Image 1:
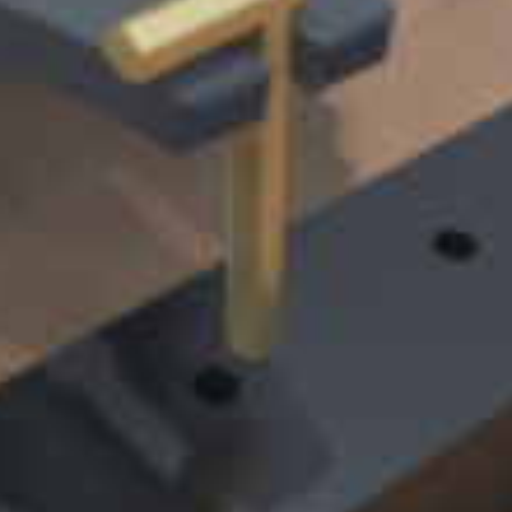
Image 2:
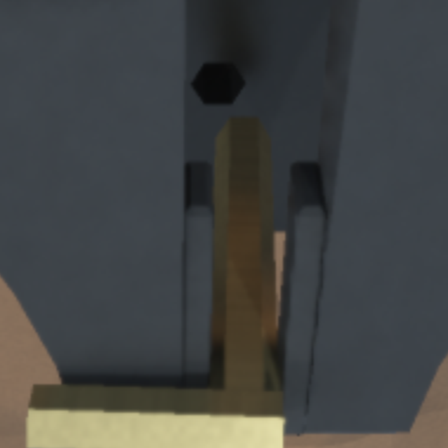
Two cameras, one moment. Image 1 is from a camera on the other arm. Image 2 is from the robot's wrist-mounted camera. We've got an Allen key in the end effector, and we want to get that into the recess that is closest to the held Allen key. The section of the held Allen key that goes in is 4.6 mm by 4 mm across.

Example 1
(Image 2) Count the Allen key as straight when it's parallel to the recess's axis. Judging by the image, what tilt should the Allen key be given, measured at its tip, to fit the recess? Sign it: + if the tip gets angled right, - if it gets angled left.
-2°
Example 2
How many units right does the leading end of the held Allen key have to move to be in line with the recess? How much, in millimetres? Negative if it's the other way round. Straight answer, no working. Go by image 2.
-1.8
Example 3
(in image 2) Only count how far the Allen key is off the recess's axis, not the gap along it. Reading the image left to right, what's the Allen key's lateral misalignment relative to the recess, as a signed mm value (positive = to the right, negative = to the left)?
+1.8 mm
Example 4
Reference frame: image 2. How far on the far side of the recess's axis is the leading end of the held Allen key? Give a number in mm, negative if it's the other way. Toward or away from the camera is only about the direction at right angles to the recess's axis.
+1.8
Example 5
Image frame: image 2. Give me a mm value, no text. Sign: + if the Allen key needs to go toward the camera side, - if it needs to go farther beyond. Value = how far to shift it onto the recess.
1.8
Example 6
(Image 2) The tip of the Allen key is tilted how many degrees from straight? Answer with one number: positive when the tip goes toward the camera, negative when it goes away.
-5°
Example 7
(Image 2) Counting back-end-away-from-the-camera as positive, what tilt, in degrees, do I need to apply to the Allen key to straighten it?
5 degrees
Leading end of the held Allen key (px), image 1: x=252, y=342
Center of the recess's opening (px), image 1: x=215, y=386
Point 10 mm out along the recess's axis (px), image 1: x=227, y=305
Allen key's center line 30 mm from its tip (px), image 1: x=258, y=53
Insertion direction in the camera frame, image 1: [-0.03, 0.79, 0.61]
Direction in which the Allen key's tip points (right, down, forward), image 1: [0.05, 0.81, 0.58]
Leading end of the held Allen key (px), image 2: x=243, y=136
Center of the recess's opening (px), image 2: x=218, y=83
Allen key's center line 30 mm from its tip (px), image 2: x=242, y=367
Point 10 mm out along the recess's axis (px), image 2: x=221, y=149
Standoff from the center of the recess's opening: 5.7 mm
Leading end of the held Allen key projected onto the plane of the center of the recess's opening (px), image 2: x=240, y=99
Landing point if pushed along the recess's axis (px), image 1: x=245, y=388
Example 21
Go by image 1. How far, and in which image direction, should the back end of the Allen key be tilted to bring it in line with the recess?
5° to the right
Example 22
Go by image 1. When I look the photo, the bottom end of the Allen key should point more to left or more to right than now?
left
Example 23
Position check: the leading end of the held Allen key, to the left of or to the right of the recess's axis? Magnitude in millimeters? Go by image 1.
Right, 2.5 mm
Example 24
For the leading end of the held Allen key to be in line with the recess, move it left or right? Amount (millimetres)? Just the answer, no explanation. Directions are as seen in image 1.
Left, 2.5 mm
